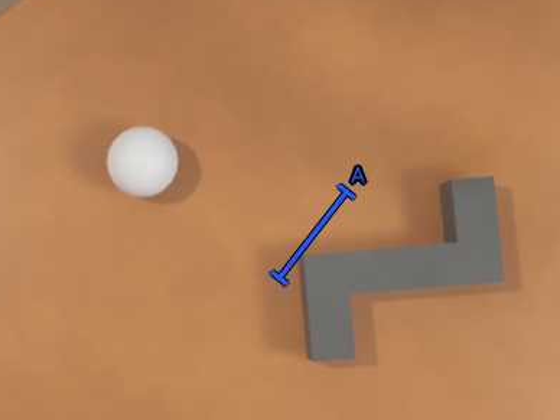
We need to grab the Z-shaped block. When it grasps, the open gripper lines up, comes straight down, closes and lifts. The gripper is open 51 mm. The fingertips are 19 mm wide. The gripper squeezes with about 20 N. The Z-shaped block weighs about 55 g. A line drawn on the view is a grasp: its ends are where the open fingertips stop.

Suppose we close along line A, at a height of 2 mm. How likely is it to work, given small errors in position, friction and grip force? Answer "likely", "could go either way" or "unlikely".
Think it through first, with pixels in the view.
Open fingertips: (279, 278) and (346, 191)
Way in: clear.
The fingers overlap it by 20 mm from their tips.
They only catch its edge, so the first finger pushes it aside.
Answer: unlikely
